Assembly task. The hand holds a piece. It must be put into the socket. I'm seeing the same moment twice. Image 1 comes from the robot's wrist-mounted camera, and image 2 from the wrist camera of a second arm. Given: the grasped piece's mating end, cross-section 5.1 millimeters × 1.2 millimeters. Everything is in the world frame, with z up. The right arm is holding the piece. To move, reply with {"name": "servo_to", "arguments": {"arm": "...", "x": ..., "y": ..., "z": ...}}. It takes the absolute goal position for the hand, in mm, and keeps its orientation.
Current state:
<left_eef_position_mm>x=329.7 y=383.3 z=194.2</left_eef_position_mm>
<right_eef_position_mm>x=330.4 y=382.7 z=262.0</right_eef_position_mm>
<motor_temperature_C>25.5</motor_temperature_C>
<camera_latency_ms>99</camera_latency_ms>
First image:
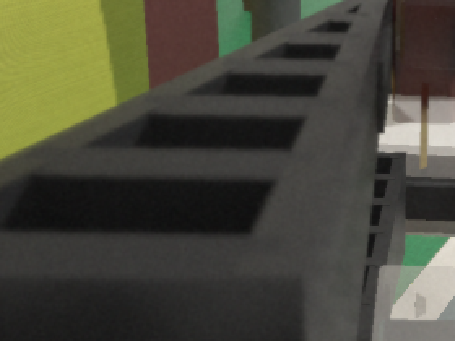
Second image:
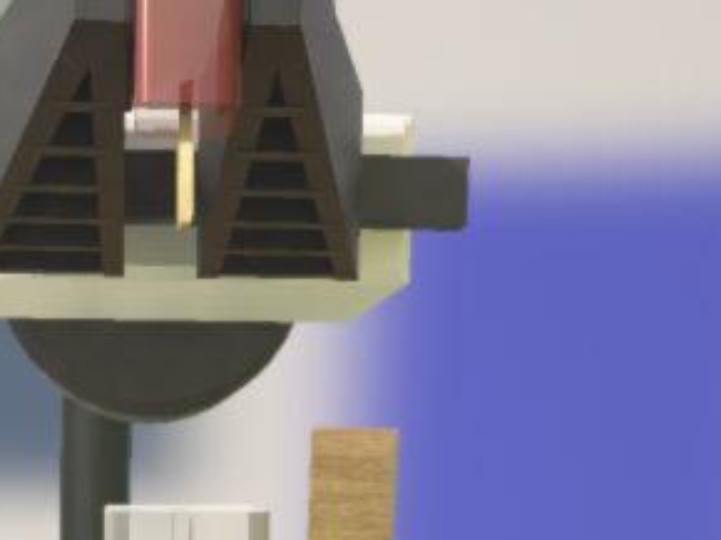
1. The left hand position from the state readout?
x=329.7 y=383.3 z=194.2
